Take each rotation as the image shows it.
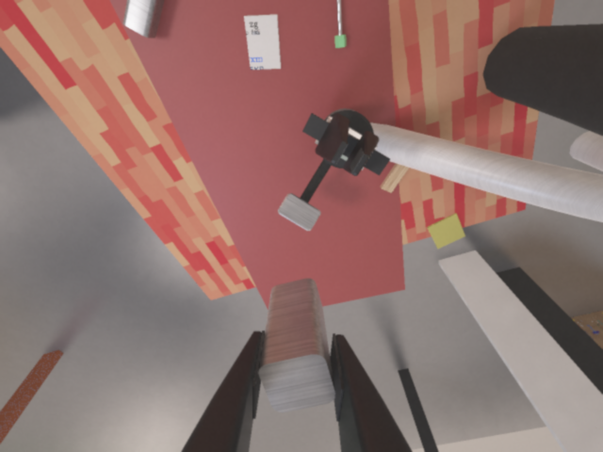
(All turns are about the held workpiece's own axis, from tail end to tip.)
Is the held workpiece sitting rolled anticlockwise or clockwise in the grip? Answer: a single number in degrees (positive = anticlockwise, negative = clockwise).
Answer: 18
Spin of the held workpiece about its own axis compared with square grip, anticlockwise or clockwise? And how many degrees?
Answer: Anticlockwise, 18°
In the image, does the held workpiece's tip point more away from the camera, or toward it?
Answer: Away
